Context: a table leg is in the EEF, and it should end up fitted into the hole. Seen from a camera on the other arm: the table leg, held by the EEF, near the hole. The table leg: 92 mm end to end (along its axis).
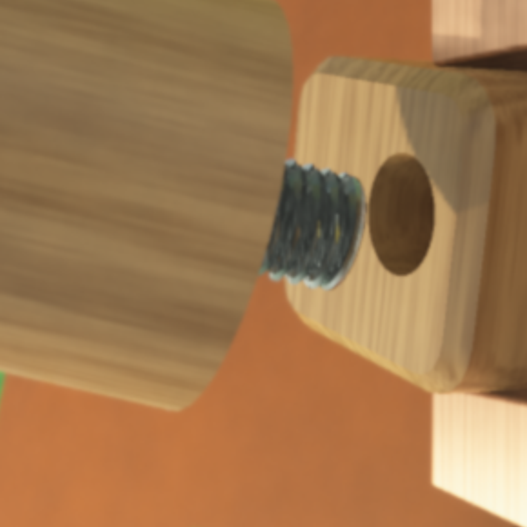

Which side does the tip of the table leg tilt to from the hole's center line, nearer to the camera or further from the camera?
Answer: nearer

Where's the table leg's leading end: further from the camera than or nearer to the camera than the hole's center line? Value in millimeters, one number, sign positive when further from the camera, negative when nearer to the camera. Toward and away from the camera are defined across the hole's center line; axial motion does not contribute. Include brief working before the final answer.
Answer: Tip at [342, 233], hole at [400, 214]
Gap along the axis ≈ 8.2 mm
Pushed straight in, it lands at [427, 233]
Its miss has a component of 27.2 px nearer to the camera
Scale that way ≈ 6.44 px/mm
Offset = 27.2 / 6.44 = 4.2 mm
Answer: -4.2

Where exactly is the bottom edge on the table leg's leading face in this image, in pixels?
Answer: [330, 291]

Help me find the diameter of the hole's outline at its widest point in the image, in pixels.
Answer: 124 px

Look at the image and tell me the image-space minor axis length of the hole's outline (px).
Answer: 67 px

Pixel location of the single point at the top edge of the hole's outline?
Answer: [400, 152]

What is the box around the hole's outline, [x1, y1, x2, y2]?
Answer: [367, 152, 435, 276]

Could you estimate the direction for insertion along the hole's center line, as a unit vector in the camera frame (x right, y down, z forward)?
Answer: [0.92, -0.01, 0.40]

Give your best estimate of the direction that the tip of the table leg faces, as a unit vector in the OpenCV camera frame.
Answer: [0.94, 0.21, 0.25]

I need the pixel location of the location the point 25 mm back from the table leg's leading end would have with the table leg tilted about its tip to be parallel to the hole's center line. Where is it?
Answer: [49, 235]
